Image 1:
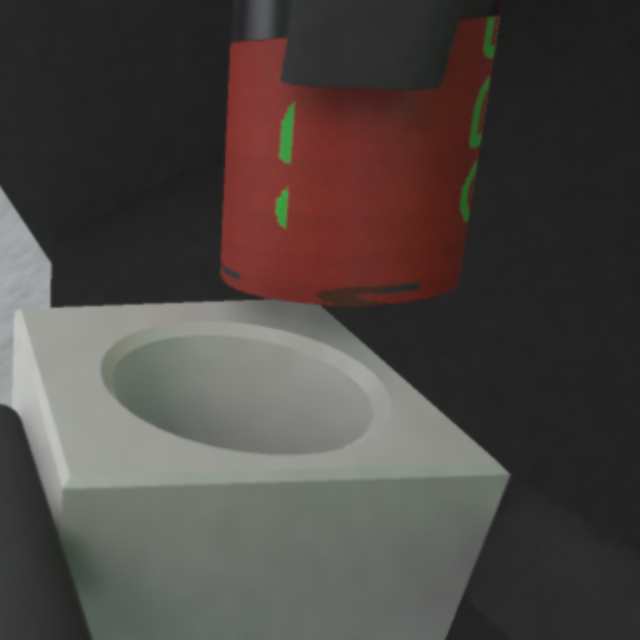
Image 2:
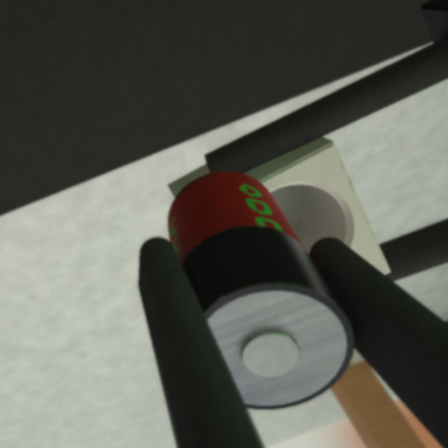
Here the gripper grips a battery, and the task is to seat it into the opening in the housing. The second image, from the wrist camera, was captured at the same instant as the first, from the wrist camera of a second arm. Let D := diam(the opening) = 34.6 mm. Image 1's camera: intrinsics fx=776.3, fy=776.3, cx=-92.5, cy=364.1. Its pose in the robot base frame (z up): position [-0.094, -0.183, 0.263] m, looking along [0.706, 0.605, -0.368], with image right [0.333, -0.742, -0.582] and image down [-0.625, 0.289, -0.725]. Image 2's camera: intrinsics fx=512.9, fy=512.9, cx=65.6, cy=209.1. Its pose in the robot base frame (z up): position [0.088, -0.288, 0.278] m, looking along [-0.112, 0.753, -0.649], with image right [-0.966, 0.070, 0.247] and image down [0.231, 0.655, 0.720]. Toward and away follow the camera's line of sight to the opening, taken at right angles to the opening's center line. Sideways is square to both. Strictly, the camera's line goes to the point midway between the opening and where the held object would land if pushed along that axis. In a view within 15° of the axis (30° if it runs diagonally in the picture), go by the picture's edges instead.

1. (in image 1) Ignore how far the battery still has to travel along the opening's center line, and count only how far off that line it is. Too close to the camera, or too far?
Too far.
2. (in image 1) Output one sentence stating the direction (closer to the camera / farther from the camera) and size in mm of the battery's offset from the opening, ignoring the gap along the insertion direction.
The battery is 26 mm farther from the camera.
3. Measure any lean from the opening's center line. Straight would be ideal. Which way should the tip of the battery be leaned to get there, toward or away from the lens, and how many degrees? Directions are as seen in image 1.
Away from the lens, 5.6°
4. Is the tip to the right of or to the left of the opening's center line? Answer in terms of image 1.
Right
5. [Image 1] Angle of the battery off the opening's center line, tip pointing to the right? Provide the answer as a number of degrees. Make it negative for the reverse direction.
6.2
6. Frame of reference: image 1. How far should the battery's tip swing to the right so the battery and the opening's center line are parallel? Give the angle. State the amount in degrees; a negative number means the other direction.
-6.2
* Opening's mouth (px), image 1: x=237, y=377
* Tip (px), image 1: x=332, y=276
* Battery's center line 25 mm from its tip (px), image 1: x=348, y=111
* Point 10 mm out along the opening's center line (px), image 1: x=249, y=313
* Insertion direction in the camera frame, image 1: [0.04, 0.88, 0.47]
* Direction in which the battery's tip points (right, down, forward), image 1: [0.10, 0.93, 0.35]
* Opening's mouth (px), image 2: x=294, y=236
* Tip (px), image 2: x=221, y=220
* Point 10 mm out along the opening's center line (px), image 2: x=307, y=248
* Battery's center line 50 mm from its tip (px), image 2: x=257, y=318
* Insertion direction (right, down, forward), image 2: [0.02, -0.32, 0.95]
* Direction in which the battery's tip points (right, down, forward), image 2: [0.11, -0.42, 0.90]
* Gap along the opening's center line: 7 mm
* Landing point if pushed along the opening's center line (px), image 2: x=215, y=212
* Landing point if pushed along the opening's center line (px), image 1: x=323, y=317
